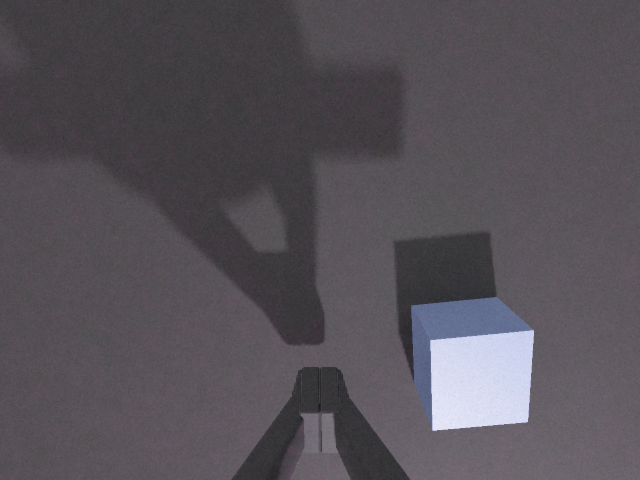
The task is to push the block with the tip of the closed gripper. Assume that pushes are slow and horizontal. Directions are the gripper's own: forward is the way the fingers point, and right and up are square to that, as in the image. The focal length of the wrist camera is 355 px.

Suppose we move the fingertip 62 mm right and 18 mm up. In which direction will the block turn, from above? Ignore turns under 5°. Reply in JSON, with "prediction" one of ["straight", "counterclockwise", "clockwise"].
{"prediction": "clockwise"}

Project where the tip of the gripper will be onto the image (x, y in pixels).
(464, 349)

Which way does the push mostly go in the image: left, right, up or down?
right

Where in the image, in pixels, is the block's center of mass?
(466, 360)

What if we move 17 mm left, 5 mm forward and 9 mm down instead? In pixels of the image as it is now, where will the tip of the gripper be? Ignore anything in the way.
(282, 395)
